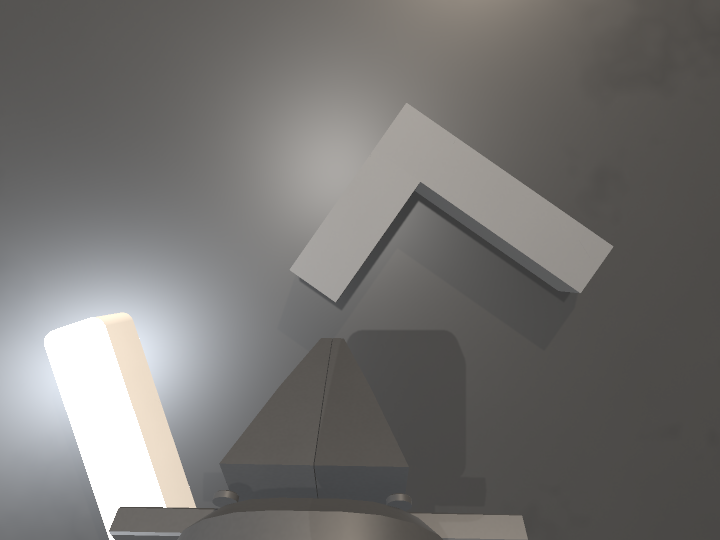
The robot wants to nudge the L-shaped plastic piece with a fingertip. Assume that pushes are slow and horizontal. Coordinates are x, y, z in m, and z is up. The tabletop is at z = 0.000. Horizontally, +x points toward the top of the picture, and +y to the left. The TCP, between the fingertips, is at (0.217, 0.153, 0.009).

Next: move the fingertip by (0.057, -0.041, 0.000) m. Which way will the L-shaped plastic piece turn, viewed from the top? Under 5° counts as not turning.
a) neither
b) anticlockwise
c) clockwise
a

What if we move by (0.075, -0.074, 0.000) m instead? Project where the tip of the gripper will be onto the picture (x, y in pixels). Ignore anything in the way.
(567, 117)

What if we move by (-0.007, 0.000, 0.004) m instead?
(332, 379)

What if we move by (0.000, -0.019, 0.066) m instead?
(418, 425)

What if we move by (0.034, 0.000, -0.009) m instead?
(335, 249)

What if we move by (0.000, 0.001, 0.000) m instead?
(331, 354)
